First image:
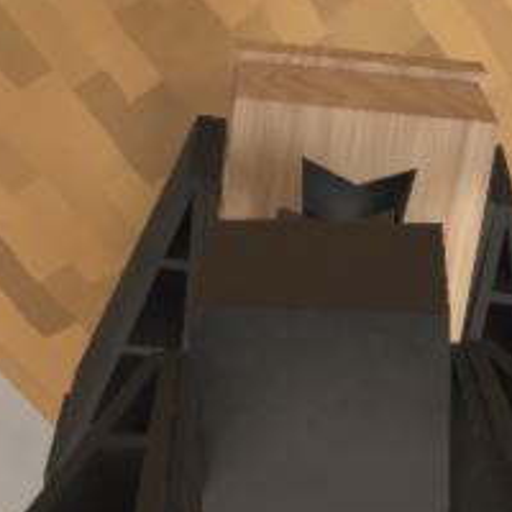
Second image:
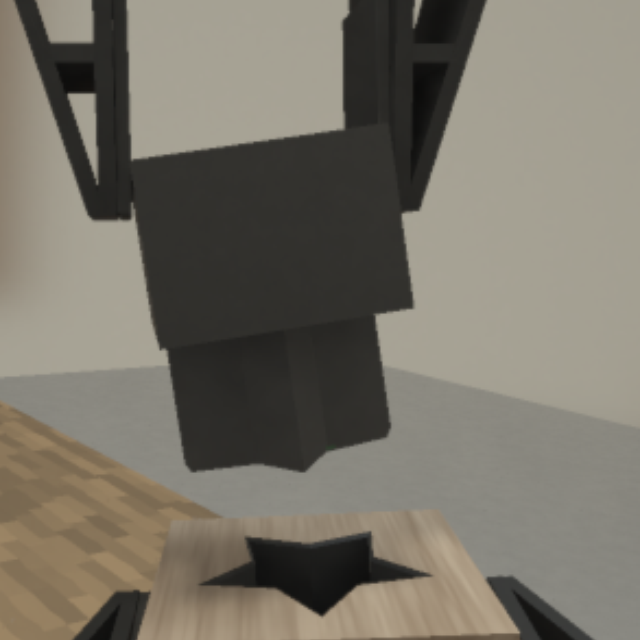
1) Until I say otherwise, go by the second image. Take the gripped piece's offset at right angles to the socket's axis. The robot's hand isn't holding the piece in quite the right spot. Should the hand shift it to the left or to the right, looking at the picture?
It should shift it to the right.
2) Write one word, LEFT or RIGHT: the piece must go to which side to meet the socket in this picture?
RIGHT
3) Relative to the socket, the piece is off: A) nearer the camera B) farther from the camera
B
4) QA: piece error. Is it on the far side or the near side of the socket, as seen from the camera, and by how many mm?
Far side, 1.3 mm
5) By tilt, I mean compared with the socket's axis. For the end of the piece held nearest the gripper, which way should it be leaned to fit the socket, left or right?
right
